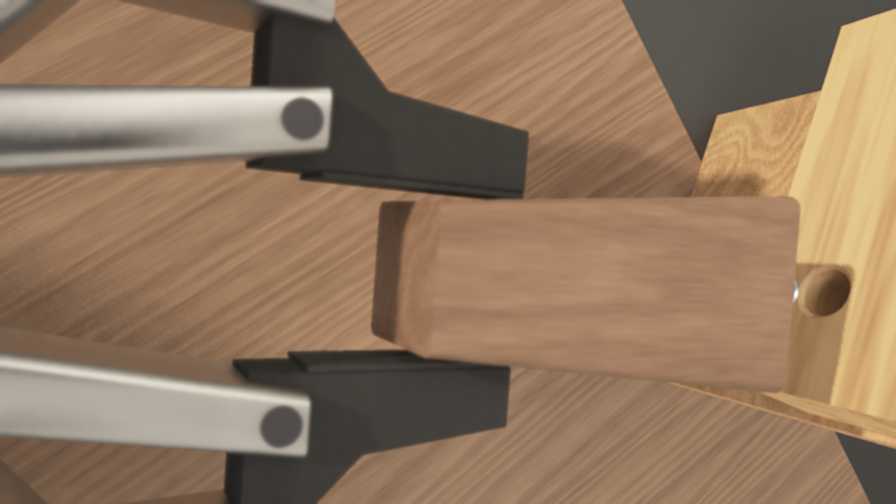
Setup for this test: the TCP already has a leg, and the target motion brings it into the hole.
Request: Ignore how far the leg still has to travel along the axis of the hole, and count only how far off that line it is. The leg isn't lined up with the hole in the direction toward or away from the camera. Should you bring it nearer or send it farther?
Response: Farther
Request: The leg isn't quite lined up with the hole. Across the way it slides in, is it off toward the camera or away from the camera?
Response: toward
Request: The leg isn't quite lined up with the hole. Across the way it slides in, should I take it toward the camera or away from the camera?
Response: away
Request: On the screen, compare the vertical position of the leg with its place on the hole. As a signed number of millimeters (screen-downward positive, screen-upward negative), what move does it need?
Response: -3.3 mm
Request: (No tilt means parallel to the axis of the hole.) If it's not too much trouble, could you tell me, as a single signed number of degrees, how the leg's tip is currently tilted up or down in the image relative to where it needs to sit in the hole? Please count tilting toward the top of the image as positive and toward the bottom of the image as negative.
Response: +15.0°
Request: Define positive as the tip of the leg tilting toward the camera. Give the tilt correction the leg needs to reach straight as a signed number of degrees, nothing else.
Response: 13.3
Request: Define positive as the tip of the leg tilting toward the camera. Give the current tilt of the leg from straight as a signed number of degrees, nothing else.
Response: -13.3
